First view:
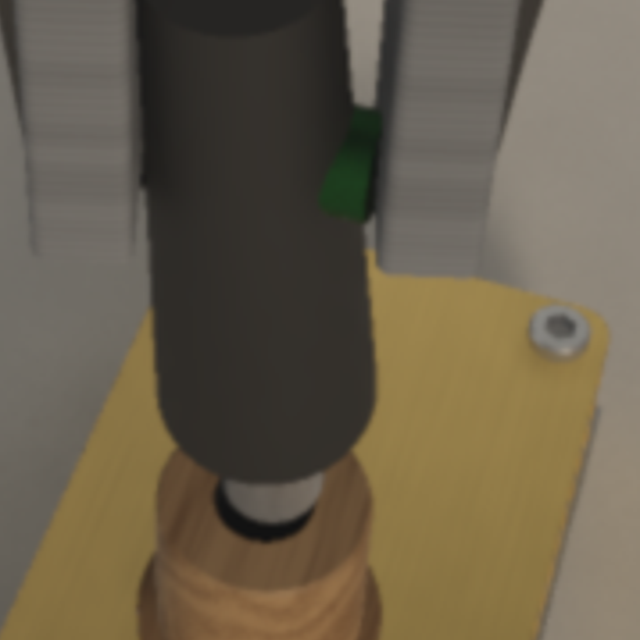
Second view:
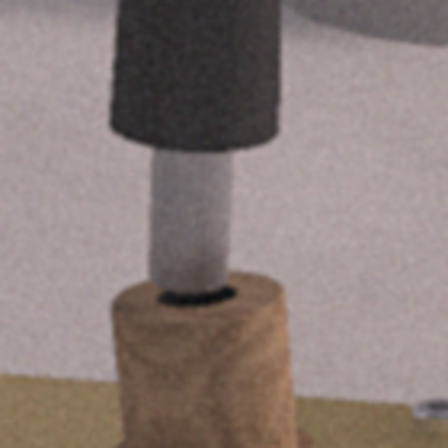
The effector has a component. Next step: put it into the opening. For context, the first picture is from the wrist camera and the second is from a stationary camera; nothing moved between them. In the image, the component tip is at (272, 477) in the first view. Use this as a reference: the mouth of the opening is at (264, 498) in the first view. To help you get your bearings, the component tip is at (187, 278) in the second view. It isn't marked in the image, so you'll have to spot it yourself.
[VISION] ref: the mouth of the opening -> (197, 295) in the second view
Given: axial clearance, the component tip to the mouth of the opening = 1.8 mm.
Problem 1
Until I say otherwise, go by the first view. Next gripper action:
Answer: Swing the component's rear end 3.2 degrees to the right and 7.7 degrees away from the viewer, pivoting on its leading end. Shift the component 0.7 mm to the left and 1.1 mm toward the viewer. Then push it straight in.
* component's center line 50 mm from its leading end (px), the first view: (252, 182)
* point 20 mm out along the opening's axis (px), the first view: (270, 371)
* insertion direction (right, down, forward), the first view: [0.01, 0.72, 0.69]
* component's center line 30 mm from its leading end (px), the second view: (198, 22)
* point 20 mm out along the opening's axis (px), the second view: (183, 124)
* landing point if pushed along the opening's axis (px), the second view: (188, 293)
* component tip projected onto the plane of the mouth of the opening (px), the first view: (272, 488)

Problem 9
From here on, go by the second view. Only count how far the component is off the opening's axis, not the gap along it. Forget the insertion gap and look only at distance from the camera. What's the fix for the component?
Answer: Move it toward the camera.
